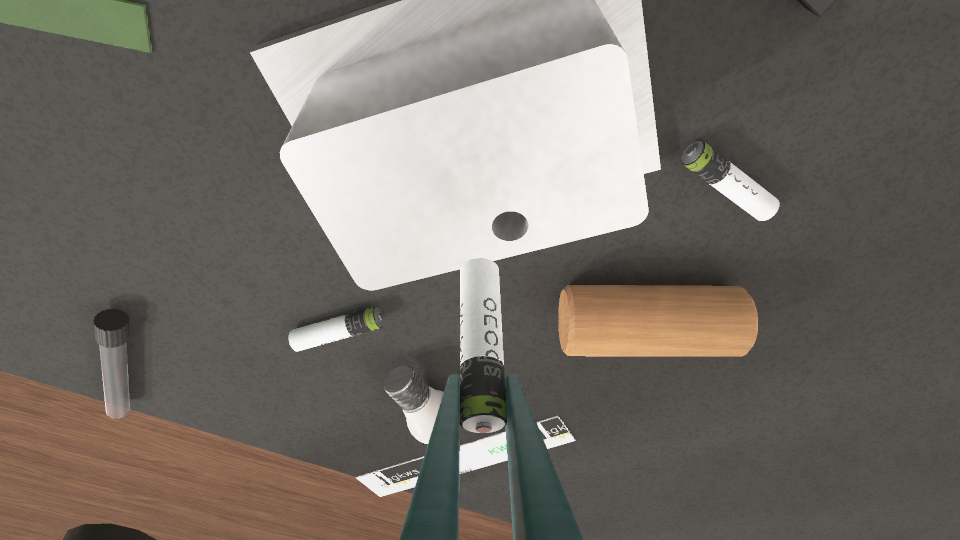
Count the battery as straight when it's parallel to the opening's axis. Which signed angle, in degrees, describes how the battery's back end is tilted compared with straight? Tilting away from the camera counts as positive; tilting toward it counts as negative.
+11°
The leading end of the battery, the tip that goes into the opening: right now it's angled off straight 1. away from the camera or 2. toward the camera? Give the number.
2
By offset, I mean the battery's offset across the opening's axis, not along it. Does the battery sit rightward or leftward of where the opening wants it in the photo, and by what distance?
Leftward, 9.4 mm
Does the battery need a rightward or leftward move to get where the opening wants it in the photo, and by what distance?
Rightward, 9.4 mm
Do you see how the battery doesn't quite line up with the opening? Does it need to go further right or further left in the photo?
It needs to go further right.
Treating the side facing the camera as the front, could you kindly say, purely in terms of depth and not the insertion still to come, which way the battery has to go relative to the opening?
Toward the back
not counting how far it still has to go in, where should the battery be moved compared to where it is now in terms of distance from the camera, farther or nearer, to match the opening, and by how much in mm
farther, 1.3 mm
